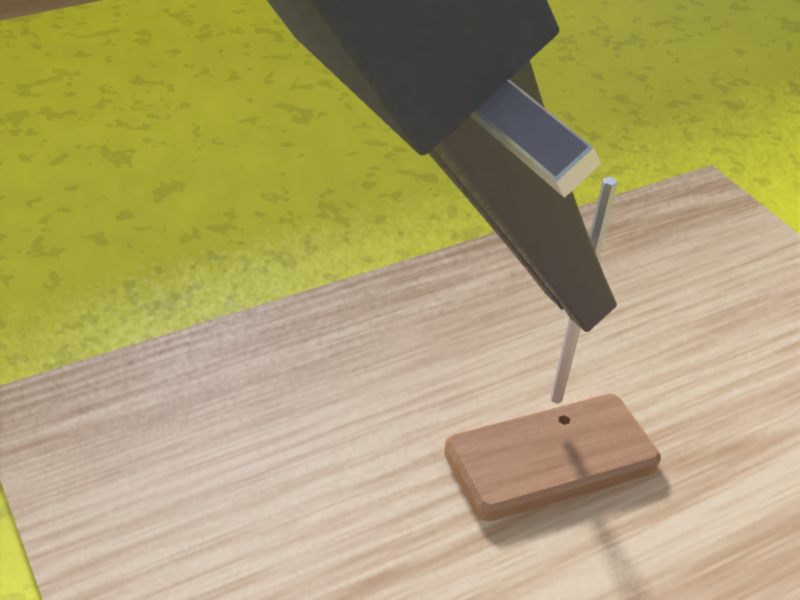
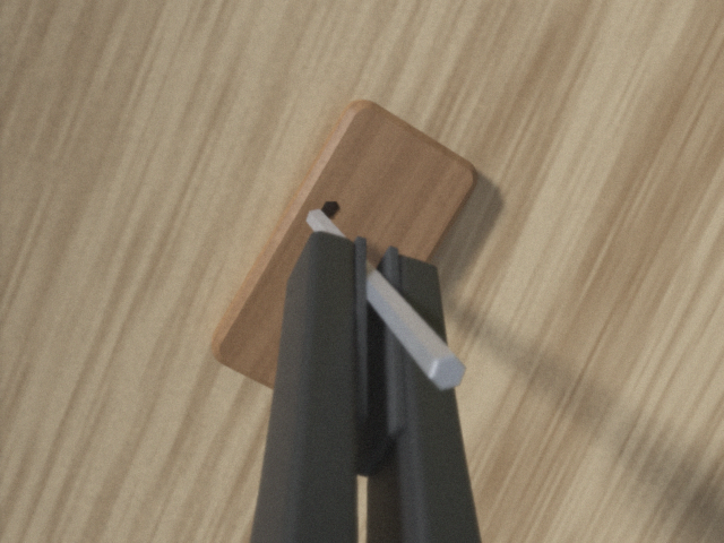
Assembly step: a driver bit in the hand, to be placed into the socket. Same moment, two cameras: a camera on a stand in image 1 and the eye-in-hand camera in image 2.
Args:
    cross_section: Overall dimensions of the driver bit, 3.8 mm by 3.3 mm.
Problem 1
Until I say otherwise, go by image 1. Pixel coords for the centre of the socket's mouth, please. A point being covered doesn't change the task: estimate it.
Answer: (564, 420)
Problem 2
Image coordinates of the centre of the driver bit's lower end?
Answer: (556, 399)
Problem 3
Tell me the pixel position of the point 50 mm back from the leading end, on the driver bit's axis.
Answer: (587, 274)
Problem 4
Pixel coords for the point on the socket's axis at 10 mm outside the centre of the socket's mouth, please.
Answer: (569, 396)
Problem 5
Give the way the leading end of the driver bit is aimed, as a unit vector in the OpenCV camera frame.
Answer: [-0.07, 0.72, 0.69]
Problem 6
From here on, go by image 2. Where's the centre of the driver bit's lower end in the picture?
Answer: (316, 218)
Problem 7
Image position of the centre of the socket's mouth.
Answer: (331, 210)
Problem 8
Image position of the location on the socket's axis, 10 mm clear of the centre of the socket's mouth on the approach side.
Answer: (338, 218)
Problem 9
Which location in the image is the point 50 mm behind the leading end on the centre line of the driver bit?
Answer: (376, 288)
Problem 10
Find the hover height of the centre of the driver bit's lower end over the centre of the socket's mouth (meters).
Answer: 0.0066 m
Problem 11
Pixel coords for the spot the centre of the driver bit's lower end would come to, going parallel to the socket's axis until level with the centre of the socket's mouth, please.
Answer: (311, 212)
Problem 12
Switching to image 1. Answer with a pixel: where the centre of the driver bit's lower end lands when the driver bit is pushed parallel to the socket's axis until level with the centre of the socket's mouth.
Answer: (553, 414)
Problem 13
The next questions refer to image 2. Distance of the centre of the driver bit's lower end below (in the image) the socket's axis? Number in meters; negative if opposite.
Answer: +0.0004
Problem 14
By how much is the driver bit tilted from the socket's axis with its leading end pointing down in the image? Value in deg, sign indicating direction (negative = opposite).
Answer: -1
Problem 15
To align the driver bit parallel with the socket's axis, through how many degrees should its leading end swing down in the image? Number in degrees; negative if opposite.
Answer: +1
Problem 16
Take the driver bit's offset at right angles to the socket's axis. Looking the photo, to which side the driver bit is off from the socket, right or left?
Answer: Left
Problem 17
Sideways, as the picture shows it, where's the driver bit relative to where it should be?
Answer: Too far left
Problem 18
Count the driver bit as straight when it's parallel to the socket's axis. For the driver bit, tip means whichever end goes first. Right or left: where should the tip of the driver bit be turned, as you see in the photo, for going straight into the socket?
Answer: right
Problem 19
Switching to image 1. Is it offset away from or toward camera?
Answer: Away
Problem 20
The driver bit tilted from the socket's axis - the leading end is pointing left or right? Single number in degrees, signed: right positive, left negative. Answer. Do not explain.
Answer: -1
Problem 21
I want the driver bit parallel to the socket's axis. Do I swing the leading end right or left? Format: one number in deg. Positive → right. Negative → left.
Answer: +1
